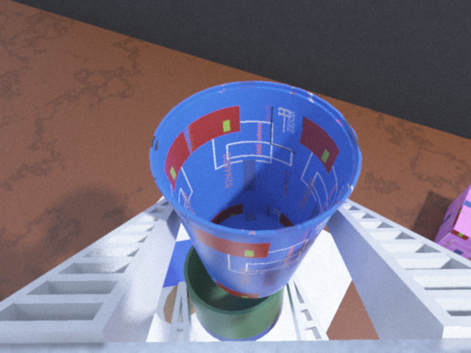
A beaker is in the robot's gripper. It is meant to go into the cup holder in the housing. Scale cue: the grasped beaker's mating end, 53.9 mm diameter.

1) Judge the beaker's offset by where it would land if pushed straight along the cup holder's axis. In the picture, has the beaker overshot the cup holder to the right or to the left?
It has overshot to the right.

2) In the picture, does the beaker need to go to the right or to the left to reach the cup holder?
It needs to go to the left.

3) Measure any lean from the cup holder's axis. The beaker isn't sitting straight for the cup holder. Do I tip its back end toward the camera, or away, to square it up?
Away

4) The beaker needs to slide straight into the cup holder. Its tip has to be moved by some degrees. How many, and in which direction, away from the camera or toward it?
5 degrees, toward the camera.

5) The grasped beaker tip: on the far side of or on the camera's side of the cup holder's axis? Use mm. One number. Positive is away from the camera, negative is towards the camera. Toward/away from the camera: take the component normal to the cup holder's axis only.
-1.0

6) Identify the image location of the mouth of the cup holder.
[234, 264]

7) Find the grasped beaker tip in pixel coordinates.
[250, 251]

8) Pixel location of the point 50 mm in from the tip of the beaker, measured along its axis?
[252, 201]

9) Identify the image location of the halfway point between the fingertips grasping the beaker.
[251, 200]

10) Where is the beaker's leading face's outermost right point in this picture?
[297, 248]

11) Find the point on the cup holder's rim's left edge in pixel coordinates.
[187, 268]

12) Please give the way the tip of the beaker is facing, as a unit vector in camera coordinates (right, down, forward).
[0.02, 0.64, 0.77]

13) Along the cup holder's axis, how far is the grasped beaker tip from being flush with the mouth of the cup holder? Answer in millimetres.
14.0 mm

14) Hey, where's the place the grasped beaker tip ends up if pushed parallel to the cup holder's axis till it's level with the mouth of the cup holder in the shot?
[251, 264]
